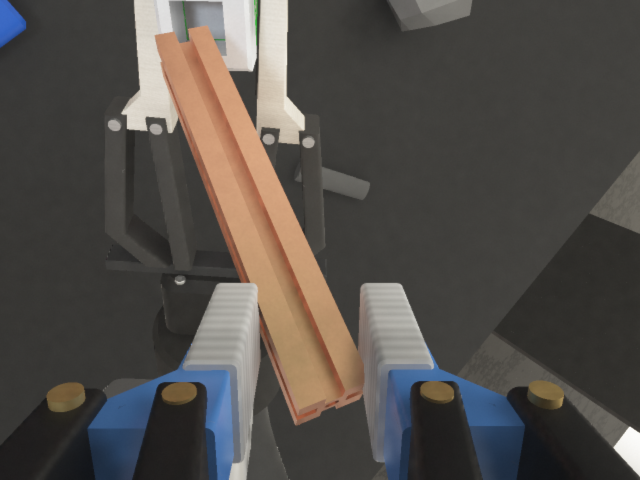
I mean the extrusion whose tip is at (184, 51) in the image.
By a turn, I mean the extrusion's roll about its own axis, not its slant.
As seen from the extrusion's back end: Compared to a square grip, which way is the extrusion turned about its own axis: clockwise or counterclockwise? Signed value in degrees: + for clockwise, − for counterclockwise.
+4
